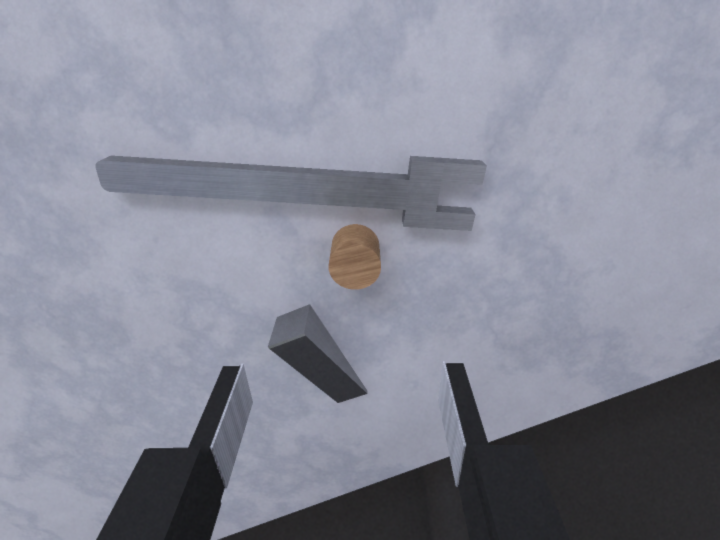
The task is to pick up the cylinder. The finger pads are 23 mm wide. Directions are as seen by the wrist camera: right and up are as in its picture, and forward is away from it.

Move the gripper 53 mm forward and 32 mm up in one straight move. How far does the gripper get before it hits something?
All the way

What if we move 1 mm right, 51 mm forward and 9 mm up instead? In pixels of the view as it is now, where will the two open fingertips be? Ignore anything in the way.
(277, 339) and (421, 338)

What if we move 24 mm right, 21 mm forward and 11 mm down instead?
(314, 392) and (483, 391)

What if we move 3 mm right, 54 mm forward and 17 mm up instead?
(282, 324) and (424, 322)

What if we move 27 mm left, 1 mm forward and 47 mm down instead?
(183, 496) and (373, 495)

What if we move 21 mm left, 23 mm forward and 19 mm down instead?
(218, 410) and (385, 408)

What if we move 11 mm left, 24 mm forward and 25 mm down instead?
(240, 420) and (405, 419)

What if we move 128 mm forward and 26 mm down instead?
(298, 367) and (403, 366)

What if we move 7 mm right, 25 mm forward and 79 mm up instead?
(278, 201) and (444, 198)
